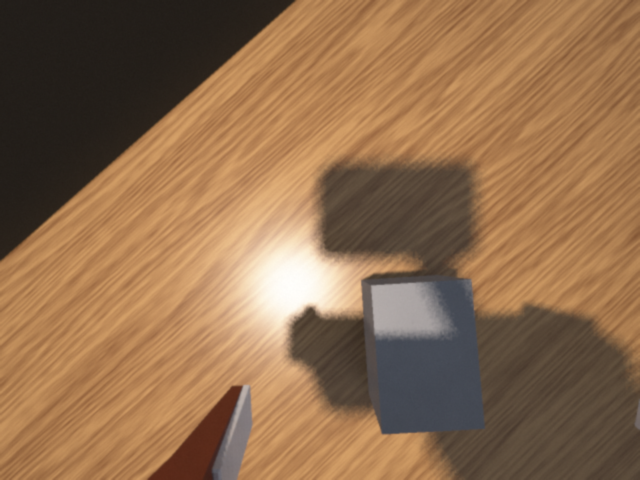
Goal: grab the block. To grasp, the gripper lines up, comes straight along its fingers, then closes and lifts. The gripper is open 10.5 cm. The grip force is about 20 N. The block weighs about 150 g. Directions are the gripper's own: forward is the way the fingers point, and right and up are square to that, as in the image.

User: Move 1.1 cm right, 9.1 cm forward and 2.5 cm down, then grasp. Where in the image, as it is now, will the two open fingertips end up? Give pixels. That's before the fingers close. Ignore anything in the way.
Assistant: [308, 334] and [504, 333]

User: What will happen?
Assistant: It's held firmly, and lifts cleanly.
